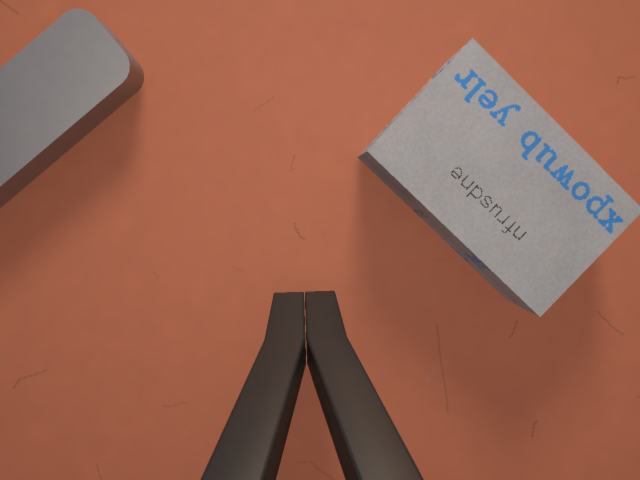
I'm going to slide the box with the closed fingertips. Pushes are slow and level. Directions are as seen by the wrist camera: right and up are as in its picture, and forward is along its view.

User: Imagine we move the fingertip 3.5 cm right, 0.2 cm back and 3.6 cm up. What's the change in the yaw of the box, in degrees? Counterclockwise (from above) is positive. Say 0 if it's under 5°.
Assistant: -21
